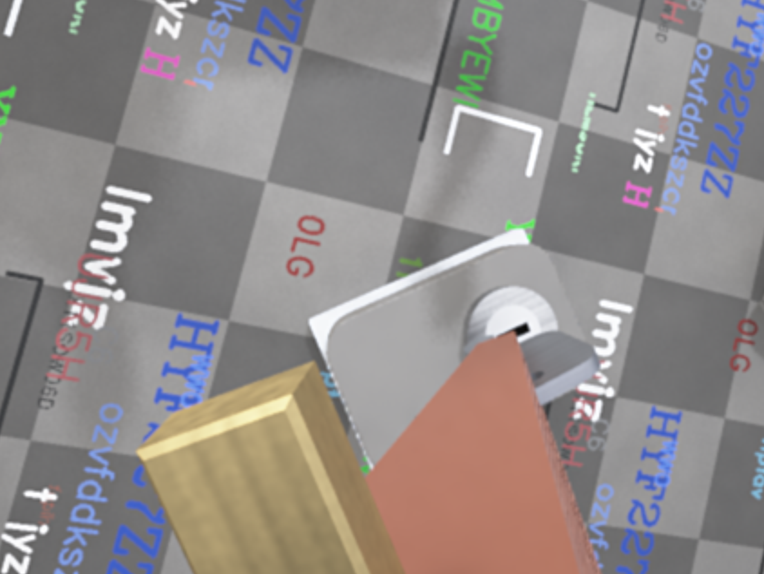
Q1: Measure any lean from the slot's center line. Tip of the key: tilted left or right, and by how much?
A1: Left by 7°

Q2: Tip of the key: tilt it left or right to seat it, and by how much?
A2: Right by 7°

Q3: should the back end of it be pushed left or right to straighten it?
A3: left

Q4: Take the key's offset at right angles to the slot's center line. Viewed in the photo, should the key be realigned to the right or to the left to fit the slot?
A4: Right

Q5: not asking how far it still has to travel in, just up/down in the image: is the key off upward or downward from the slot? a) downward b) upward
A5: a

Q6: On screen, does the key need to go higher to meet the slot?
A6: Yes

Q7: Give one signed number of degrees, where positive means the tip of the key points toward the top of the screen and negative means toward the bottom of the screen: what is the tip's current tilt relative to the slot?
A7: 6
